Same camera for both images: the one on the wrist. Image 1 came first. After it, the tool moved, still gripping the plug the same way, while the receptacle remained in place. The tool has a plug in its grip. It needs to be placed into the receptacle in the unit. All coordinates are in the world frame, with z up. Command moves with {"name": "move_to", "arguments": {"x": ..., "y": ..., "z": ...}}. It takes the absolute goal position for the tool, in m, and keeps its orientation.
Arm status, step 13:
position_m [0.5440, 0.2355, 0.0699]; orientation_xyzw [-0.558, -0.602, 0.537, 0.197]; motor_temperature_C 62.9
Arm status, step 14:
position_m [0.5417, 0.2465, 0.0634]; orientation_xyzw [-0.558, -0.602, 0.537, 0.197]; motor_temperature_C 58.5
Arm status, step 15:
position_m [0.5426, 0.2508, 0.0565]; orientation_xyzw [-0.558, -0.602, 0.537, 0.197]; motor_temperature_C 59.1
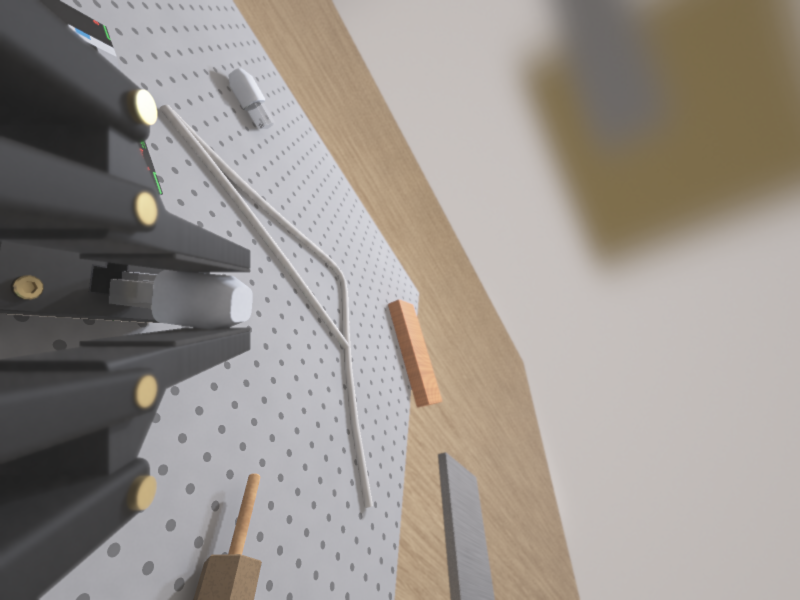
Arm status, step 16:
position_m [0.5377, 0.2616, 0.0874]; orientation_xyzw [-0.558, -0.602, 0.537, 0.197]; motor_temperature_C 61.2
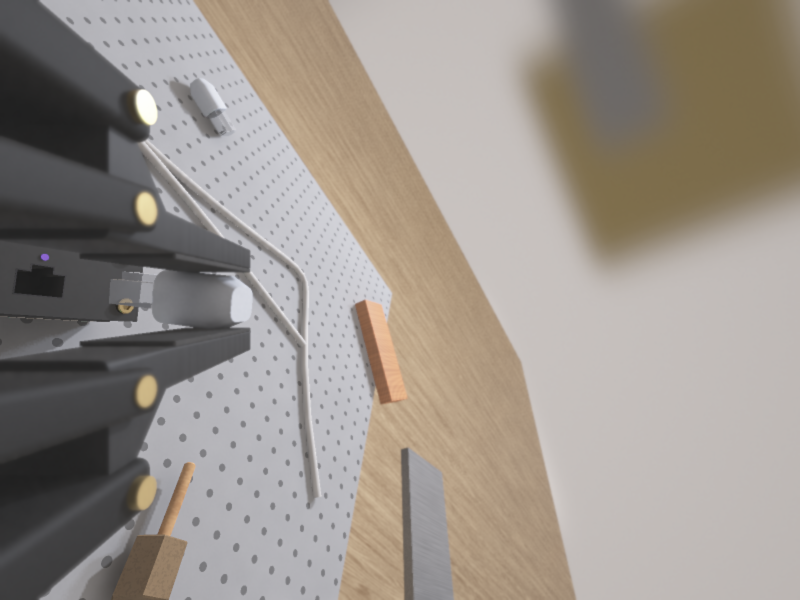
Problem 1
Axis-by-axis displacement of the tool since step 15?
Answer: [-0.0049, 0.0108, 0.0309]
